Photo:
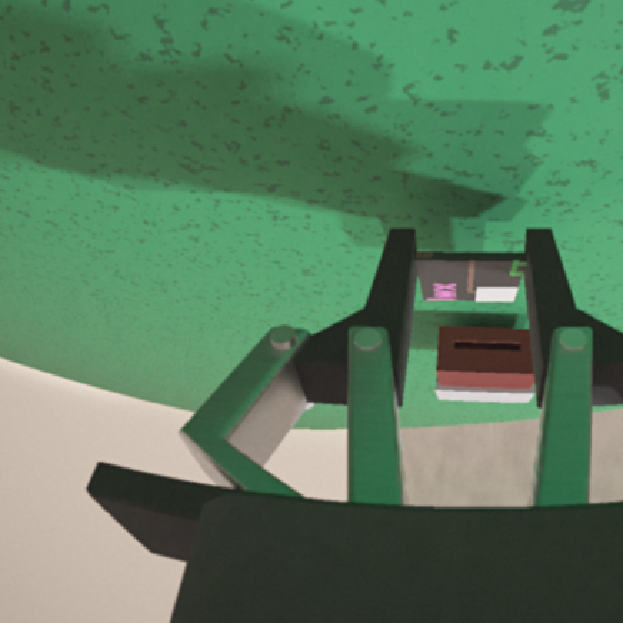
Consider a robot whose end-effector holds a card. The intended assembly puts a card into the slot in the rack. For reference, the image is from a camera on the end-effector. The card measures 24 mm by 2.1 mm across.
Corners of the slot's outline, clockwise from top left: (454, 340), (521, 343), (521, 350), (454, 347)
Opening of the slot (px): (487, 345)
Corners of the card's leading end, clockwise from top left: (423, 293), (513, 293), (513, 301), (423, 300)

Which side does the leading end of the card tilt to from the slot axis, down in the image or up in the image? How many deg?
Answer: Up, 2°
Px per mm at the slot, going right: 2.7
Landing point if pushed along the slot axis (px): (468, 346)
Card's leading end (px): (468, 297)

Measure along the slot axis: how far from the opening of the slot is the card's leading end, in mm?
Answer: Hard to tell from nearly end-on: probably 46 to 68 mm. A look from the side would help.
